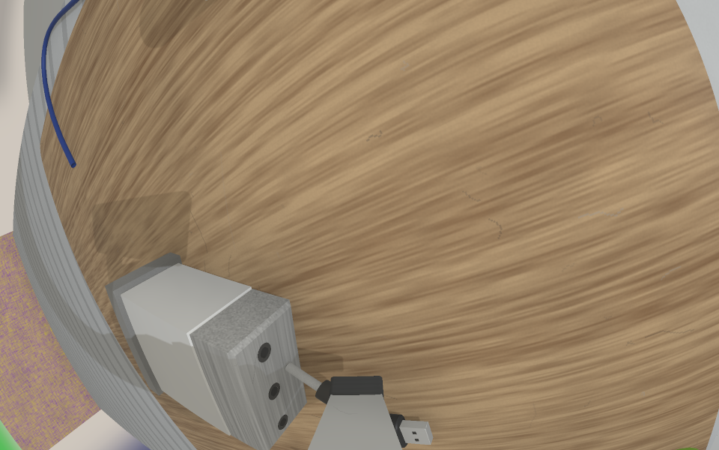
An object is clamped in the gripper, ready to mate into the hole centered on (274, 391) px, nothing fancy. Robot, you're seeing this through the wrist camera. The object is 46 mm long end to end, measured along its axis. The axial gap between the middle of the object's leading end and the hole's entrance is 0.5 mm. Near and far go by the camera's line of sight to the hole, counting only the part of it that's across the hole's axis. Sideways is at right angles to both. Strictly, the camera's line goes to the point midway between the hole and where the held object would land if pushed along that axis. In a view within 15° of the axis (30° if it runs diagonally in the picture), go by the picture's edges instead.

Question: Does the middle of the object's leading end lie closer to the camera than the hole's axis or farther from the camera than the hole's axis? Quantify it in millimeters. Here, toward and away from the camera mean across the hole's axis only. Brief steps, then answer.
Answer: Tip at (287, 365), hole at (274, 391)
Gap along the axis ≈ 0.5 mm
Pushed straight in, it lands at (286, 365)
Its miss has a component of 1.8 px farther from the camera
Scale that way ≈ 1.21 px/mm
Offset = 1.8 / 1.21 = 1.5 mm
Answer: Farther, 1.5 mm

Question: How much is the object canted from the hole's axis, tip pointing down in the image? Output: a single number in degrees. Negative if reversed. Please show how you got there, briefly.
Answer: Tip at (287, 365)
20 mm back along its center line: (326, 391)
If it were straight, that would be at (330, 381)
The difference has a component of 11.0 px down in the image
At about 2.5 px/mm, that's 11.0 / 2.5 = 4.4 mm
Its rear end leans asin(4.4 / 20) = 13° that way, so its tip points up in the image
Answer: -13
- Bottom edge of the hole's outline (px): (272, 396)
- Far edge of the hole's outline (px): (276, 392)
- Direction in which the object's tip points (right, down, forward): [-0.83, -0.33, 0.45]
